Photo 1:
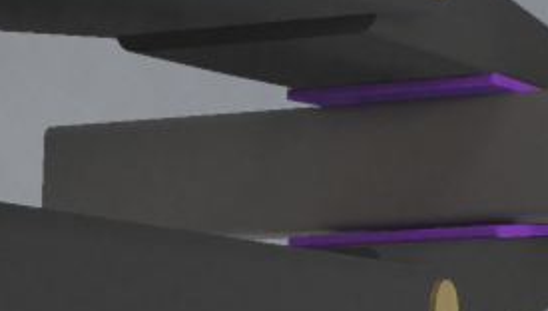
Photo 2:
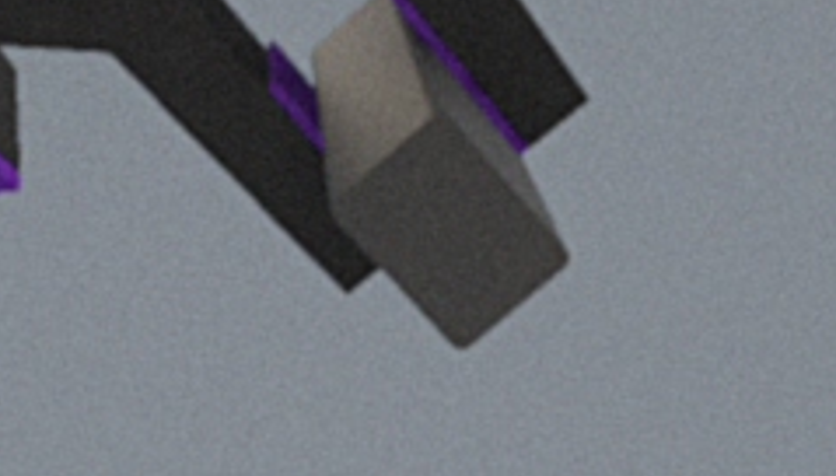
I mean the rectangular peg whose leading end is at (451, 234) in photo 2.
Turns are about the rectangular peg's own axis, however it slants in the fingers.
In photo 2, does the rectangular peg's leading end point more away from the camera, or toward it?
Toward
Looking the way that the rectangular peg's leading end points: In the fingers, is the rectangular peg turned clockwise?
Yes
